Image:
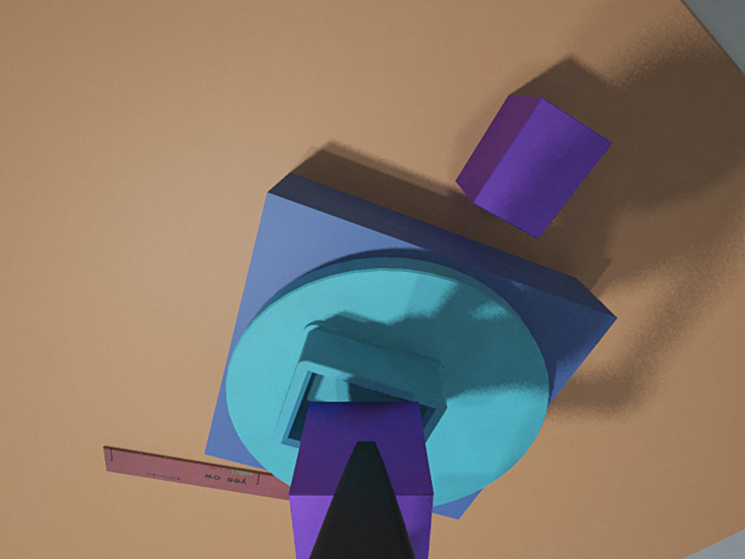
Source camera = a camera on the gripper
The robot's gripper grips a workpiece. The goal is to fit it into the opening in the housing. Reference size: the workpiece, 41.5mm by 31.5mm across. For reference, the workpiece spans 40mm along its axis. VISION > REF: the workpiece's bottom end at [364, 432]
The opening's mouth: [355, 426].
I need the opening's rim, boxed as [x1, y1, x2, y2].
[286, 375, 429, 470]
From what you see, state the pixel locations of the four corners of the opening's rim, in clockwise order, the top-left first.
[311, 375], [429, 410], [393, 470], [286, 441]
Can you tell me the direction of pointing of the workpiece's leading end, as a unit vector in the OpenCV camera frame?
[0.00, -0.37, 0.93]
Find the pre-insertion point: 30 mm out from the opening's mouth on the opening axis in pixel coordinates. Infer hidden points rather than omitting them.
[349, 499]
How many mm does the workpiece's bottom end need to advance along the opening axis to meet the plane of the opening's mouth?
2.0 mm
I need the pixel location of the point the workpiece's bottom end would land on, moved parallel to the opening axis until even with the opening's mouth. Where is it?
[364, 428]
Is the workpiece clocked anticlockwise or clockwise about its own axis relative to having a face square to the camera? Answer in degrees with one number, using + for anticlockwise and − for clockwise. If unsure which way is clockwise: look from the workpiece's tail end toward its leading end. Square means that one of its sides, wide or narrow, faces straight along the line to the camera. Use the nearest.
1.6
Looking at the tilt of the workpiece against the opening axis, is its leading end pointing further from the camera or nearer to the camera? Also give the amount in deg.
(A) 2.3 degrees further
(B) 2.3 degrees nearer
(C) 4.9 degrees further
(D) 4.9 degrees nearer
C
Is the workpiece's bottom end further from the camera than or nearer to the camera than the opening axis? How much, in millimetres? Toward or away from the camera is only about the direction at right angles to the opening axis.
further, 0.7 mm
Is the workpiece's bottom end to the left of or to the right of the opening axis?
right
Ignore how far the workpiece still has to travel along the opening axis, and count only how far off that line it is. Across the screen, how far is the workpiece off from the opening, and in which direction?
3.7 mm to the right
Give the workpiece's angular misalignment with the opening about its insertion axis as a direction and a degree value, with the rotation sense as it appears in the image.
anticlockwise 20.2 deg
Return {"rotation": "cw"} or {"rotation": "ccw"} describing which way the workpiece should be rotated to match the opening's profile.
{"rotation": "cw"}
